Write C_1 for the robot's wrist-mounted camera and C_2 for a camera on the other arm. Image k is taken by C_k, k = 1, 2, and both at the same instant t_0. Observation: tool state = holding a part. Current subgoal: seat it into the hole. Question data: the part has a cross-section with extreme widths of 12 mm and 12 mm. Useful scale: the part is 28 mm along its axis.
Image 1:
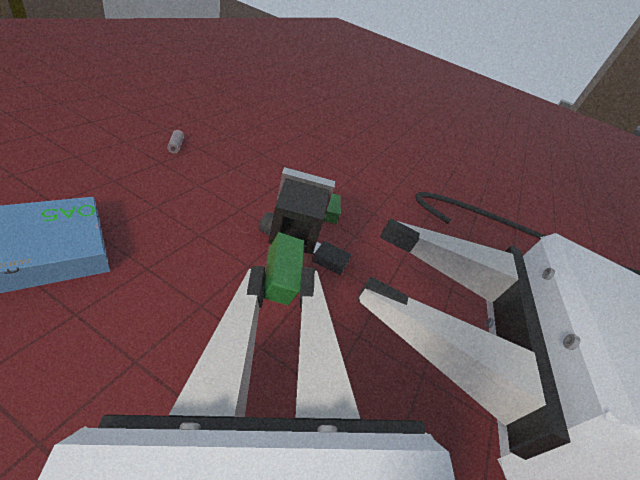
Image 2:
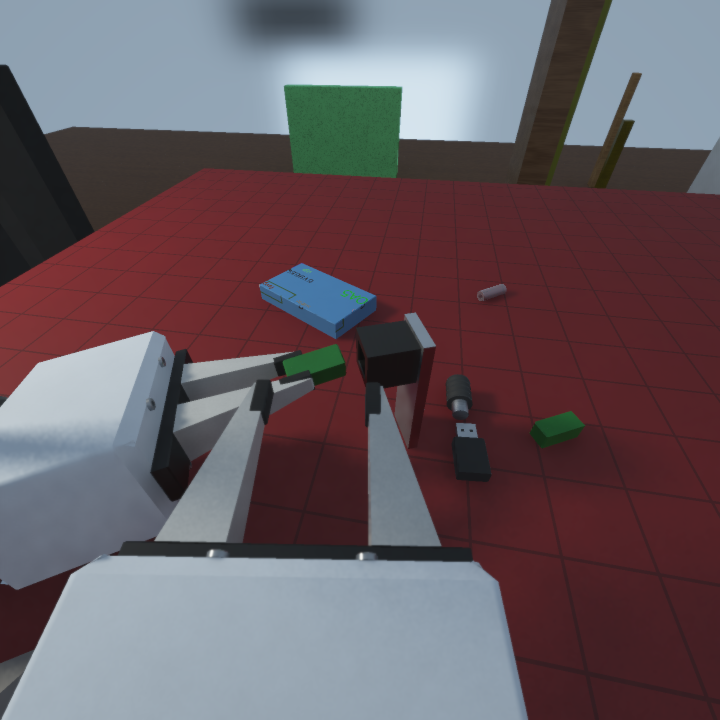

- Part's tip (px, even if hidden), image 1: x=286, y=243
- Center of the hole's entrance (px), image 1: x=294, y=232
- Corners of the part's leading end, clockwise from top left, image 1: x=279, y=232, x=301, y=240, x=292, y=253, x=271, y=246
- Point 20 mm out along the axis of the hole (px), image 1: x=287, y=261
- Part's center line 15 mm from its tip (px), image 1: x=283, y=269
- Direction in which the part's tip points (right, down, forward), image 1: [0.01, -0.74, 0.67]
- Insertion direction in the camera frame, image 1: [0.10, -0.66, 0.75]
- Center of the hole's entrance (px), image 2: x=361, y=359
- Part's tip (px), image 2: x=342, y=359
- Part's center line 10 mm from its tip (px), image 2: x=323, y=365
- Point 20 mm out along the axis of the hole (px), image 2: x=321, y=366
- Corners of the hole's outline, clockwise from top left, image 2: x=358, y=340, x=364, y=358, x=364, y=378, x=358, y=360
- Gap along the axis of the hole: 9.2 mm
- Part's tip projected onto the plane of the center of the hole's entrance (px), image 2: x=360, y=356
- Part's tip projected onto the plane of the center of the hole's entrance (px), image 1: x=290, y=230

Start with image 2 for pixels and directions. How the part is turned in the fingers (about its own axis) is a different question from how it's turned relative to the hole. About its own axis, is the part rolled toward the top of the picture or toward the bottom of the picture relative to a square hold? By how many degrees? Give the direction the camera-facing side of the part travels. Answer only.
Down, 24.6°

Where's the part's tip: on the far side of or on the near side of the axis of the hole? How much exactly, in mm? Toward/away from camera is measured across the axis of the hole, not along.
Far side, 1.7 mm

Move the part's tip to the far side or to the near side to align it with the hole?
Near side

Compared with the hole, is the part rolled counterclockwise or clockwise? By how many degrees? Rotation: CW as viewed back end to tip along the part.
Clockwise, 12.9°

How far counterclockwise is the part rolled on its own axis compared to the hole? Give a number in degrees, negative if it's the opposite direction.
-12.9

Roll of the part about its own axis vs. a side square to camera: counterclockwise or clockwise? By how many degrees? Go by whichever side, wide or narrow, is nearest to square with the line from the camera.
Counterclockwise, 32.7°

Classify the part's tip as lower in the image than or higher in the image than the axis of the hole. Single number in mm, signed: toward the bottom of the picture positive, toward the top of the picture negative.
-1.6

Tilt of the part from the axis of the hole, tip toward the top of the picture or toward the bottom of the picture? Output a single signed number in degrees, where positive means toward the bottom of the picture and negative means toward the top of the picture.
-8.5

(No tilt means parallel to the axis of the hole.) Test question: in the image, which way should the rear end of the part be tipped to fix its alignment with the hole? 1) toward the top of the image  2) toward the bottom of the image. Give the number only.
1
